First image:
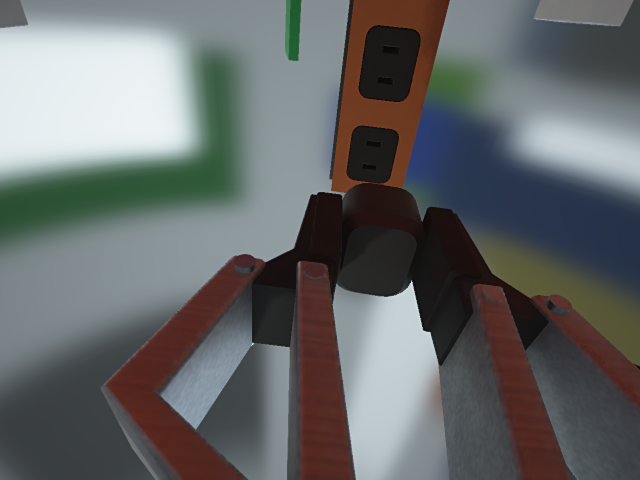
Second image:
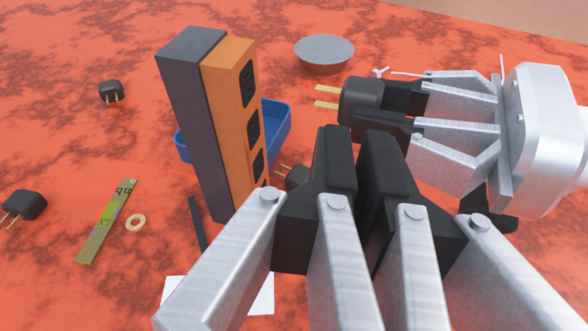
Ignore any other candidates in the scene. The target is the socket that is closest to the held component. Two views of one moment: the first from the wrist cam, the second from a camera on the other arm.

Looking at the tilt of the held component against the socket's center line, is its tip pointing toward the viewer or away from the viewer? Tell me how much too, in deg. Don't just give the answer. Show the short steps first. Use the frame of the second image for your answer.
If it were straight, the held component would be seen about 79° from end-on
It's seen about 79° from end-on
Its rear end leans 79 - 79 = 0°
=> 0 degrees

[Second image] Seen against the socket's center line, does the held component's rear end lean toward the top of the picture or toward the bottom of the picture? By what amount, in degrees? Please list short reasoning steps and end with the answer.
Tip at [315, 95]
30 mm back along its center line: [359, 103]
If it were straight, that would be at [359, 103]
The difference has a component of 0.4 px toward the bottom of the picture
At about 1.56 px/mm, that's 0.4 / 1.56 = 0.3 mm
Its rear end leans asin(0.3 / 30) = 1° that way, so its tip points toward the top of the picture
=> 1 degree down

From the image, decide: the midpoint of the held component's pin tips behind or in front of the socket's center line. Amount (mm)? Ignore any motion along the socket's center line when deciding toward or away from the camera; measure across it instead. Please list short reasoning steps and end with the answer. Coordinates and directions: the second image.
The second image: tip at [315, 95], socket at [247, 84]
The first image: tip at [372, 198], socket at [371, 155]
Let g be the gap along the axis, d the offset away from the second image's camera, and s the offset downward in the second image
s ≈ -0.3 mm
In the second image it looks 45.4 mm out along the axis: 0.92 g + 0.38 d = 45.4
In the first image it looks 17.0 mm out along the axis: 0.34 g - 0.71 d - 0.62 s = 17.0
Solving: g = 49.4 mm, d = 0.0 mm
=> 0.0 mm
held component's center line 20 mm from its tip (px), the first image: [374, 223]
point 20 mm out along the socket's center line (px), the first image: [372, 170]
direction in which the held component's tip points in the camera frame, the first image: [0.11, -0.55, 0.83]
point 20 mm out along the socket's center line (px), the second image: [274, 88]
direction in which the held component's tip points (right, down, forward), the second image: [-0.95, -0.22, 0.21]
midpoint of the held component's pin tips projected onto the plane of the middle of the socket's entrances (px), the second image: [247, 83]
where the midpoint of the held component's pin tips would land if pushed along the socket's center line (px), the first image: [371, 156]
